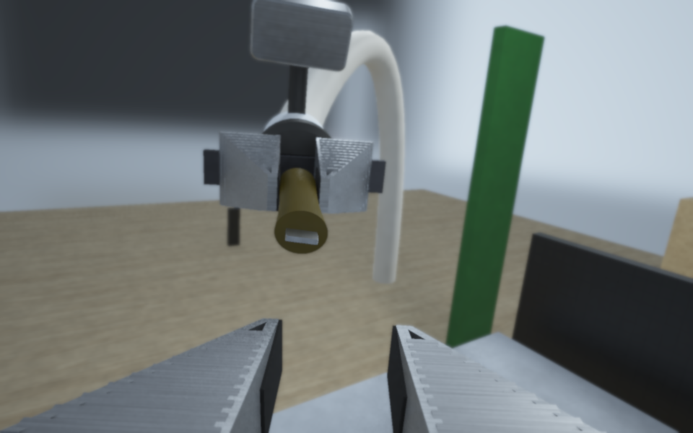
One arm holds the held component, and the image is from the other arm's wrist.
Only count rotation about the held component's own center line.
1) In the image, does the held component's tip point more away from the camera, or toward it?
Toward
